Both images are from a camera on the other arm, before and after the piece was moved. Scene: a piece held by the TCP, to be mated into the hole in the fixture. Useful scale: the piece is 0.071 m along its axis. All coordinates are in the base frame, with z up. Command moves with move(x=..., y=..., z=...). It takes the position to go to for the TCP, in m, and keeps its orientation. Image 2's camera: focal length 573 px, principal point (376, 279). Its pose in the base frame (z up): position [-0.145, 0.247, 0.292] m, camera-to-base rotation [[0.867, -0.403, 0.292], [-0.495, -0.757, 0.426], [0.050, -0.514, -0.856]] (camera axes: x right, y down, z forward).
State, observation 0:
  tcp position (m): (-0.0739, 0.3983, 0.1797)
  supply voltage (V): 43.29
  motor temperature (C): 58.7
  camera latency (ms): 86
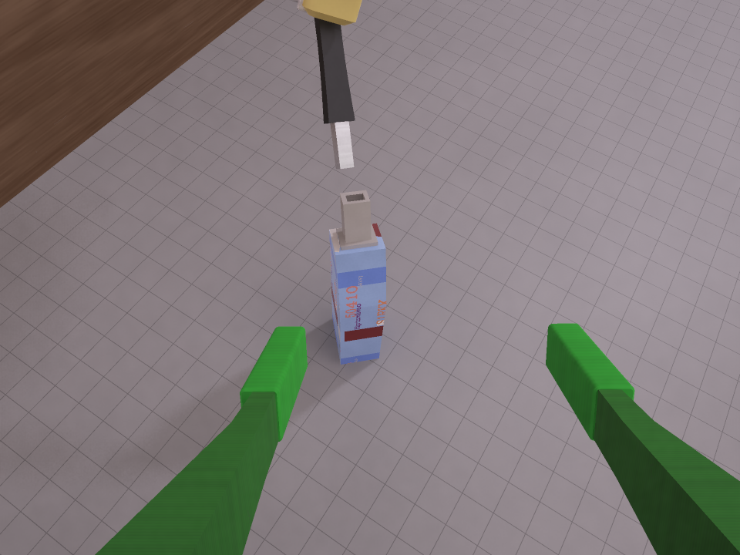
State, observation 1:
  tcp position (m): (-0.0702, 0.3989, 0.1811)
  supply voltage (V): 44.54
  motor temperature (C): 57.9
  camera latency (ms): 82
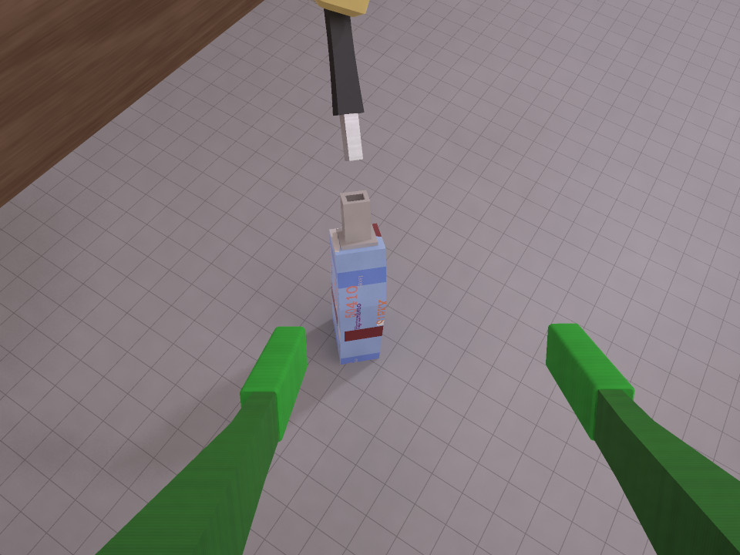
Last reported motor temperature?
57.9 C
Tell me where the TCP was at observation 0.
(-0.0739, 0.3983, 0.1797)
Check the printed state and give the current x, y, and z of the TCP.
(-0.0702, 0.3989, 0.1811)
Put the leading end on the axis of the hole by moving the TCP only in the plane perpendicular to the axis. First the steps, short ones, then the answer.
Now at (-0.0702, 0.3989, 0.1811)
Move by (-0.0021, -0.0035, 0.0014)
x: -0.0702 - 0.0021 = -0.0723
y: 0.3989 - 0.0035 = 0.3954
z: 0.1811 + 0.0014 = 0.1825
Answer: move(x=-0.0723, y=0.3954, z=0.1825)
